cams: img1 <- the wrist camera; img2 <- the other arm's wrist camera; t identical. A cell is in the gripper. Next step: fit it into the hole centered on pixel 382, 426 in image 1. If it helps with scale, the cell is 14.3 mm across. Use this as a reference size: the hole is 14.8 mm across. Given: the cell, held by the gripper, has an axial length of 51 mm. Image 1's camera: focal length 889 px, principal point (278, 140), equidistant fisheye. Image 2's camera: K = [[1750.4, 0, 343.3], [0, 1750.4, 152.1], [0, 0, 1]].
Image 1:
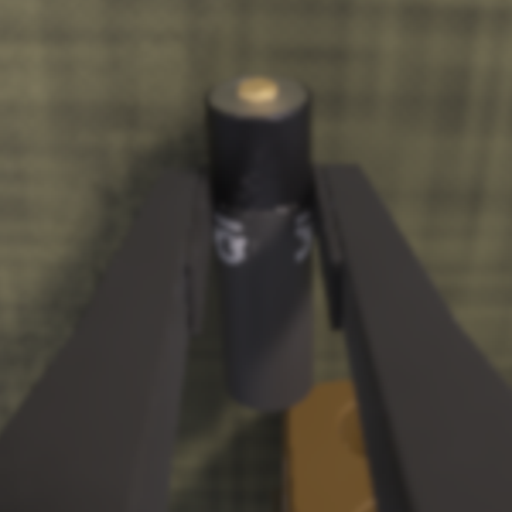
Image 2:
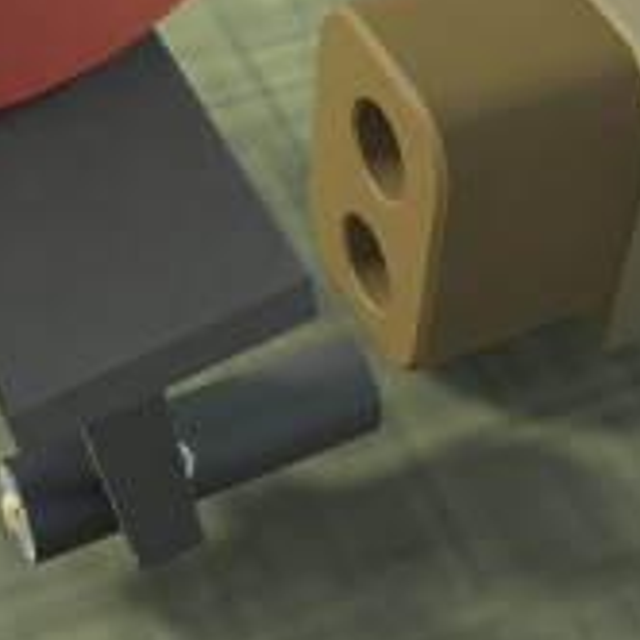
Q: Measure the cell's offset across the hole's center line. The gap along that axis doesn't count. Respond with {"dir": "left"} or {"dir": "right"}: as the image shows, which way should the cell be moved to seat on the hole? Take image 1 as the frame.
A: {"dir": "right"}
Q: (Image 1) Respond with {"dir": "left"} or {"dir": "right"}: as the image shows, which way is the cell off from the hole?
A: {"dir": "left"}
